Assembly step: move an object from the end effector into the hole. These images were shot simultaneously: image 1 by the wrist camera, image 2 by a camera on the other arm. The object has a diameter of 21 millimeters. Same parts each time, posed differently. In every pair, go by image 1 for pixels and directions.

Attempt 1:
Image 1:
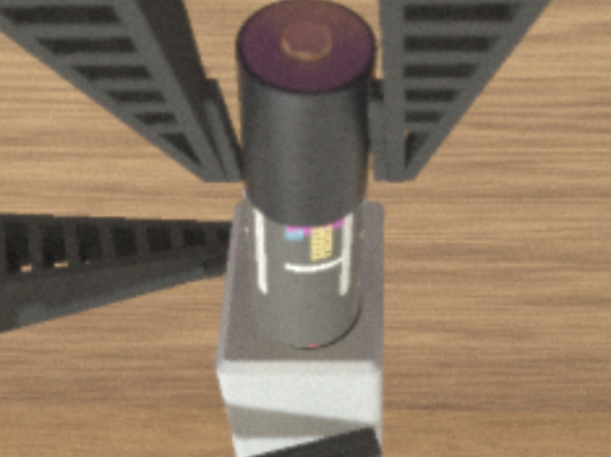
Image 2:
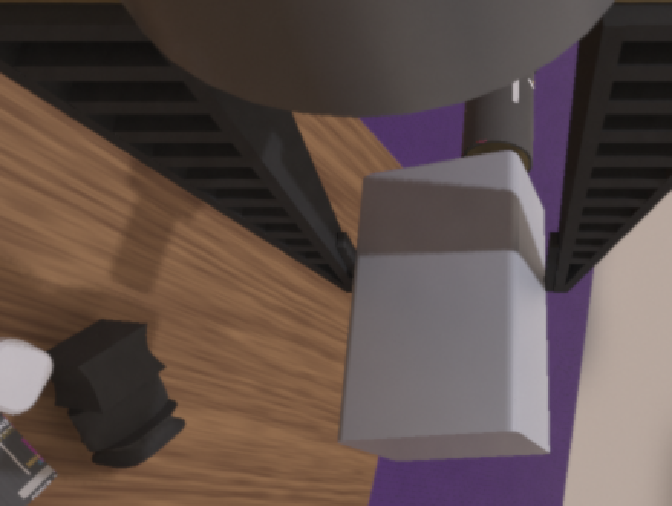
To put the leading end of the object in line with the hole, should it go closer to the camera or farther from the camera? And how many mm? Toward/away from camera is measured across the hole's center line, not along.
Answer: farther, 4 mm
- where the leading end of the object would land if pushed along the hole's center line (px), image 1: [307, 323]
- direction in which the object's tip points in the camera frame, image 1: [-0.08, 0.61, 0.79]

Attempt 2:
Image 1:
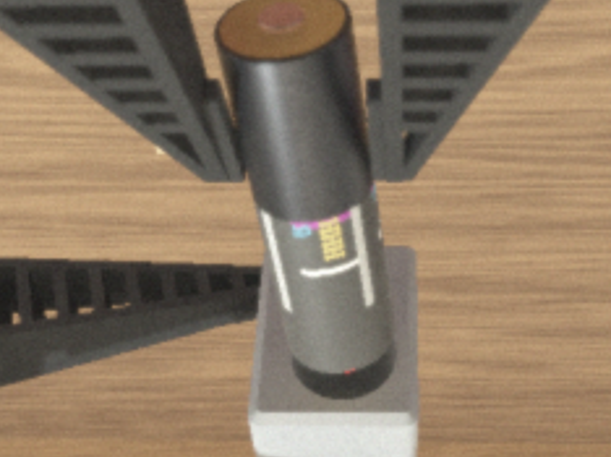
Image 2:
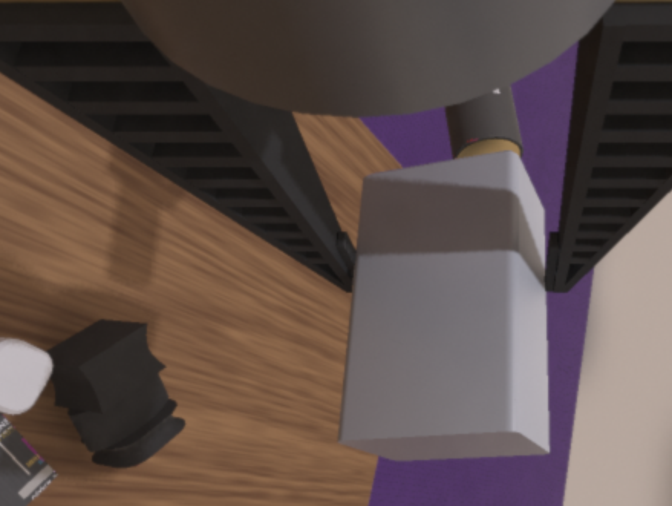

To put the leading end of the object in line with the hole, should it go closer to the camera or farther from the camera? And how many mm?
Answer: farther, 2 mm
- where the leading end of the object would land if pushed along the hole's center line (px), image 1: [343, 361]
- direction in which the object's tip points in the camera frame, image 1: [0.09, 0.74, 0.67]

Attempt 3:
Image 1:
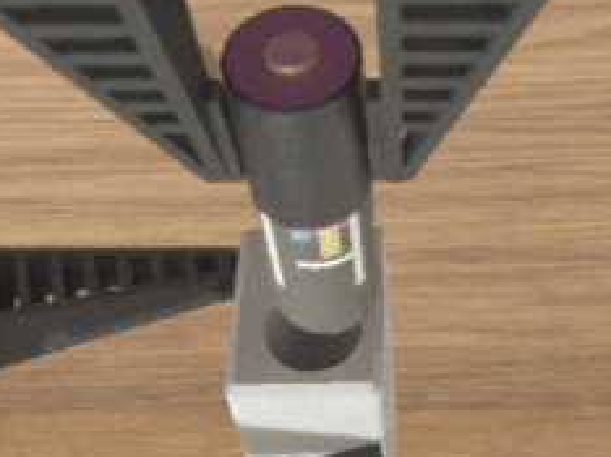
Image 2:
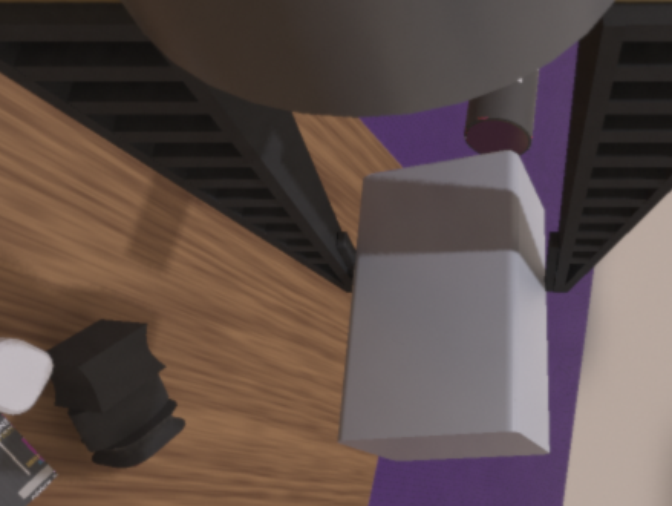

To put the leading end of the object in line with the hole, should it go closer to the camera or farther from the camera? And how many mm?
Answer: farther, 4 mm
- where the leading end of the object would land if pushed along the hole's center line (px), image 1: [336, 339]
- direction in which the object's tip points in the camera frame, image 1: [0.01, 0.54, 0.84]

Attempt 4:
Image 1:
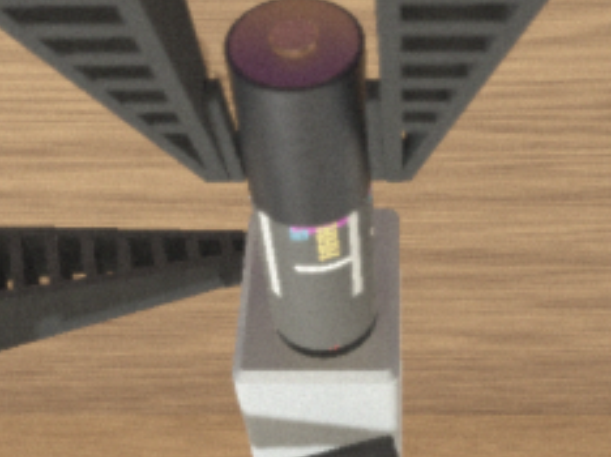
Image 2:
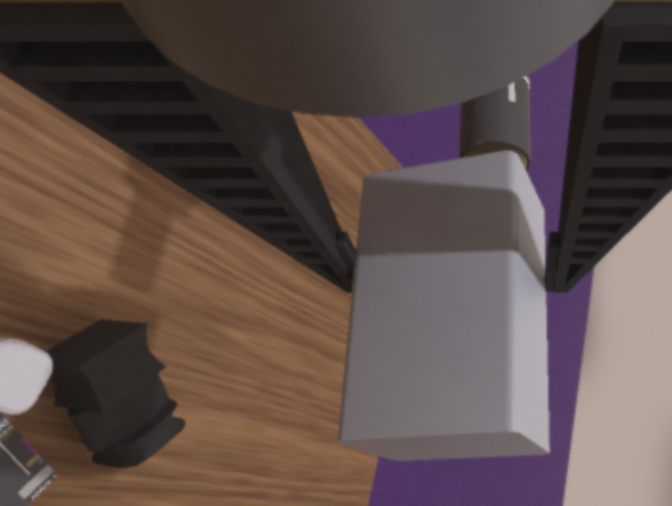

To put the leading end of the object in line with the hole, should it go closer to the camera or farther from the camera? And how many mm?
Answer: farther, 4 mm
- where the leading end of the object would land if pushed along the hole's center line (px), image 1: [327, 328]
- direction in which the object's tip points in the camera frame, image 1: [0.00, 0.62, 0.78]
